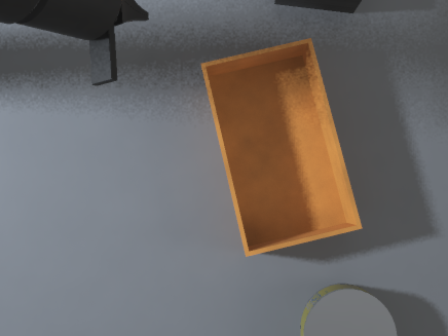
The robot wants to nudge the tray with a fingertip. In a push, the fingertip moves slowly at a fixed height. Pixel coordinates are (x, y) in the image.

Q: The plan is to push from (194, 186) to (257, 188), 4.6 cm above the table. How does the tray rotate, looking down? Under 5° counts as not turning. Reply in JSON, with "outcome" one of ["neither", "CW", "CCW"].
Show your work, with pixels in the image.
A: In the image, it goes mostly right.
The center of mass is at (276, 147). Projected to the push's height, it's at (279, 144).
The push's line passes below the center of mass.
Pushing right, below the center of mass, turns it counterclockwise.
Answer: {"outcome": "CCW"}
